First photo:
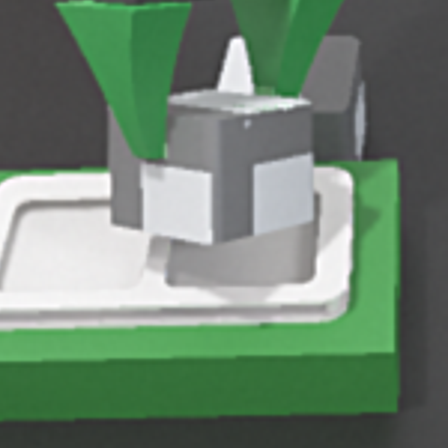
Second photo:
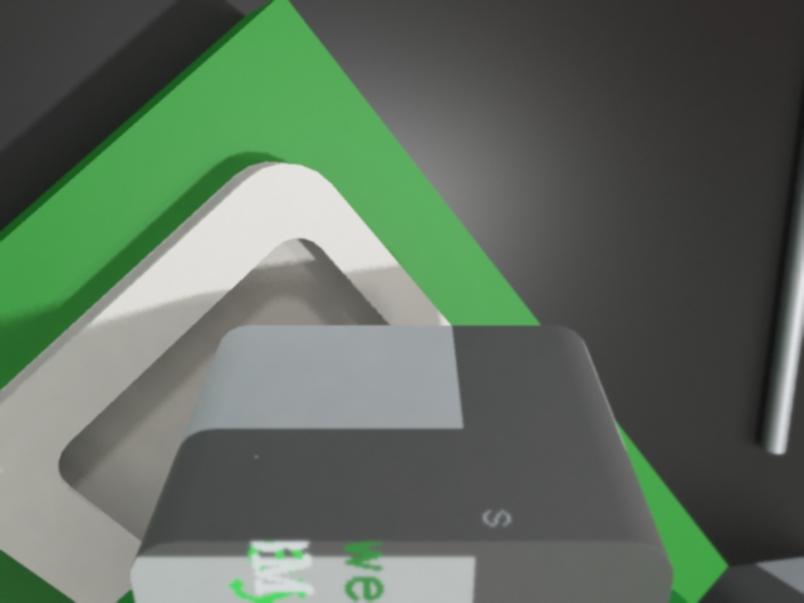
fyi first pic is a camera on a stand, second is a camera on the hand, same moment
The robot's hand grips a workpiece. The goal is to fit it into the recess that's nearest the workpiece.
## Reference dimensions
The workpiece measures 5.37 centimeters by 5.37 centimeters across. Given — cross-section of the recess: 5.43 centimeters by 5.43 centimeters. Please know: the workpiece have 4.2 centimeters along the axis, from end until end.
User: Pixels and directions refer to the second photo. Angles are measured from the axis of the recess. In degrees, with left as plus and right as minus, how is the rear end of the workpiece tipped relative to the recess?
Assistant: +21.9°

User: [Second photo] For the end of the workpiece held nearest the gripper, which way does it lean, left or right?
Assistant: left

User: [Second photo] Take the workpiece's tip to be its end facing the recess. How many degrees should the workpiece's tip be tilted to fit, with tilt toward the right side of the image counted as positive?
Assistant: -21.9°

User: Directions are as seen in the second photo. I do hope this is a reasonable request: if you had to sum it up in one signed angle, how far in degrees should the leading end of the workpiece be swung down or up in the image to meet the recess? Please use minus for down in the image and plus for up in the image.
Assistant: -15.8°

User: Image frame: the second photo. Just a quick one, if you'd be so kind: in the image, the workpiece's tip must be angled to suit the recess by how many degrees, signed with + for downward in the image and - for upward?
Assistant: +15.8°

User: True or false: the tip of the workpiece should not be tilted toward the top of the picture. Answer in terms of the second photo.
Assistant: True

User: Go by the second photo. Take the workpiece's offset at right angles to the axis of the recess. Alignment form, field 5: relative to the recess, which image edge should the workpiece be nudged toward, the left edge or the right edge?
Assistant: Left edge

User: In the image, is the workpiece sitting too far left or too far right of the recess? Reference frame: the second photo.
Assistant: Right

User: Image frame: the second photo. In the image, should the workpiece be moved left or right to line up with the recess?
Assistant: Left
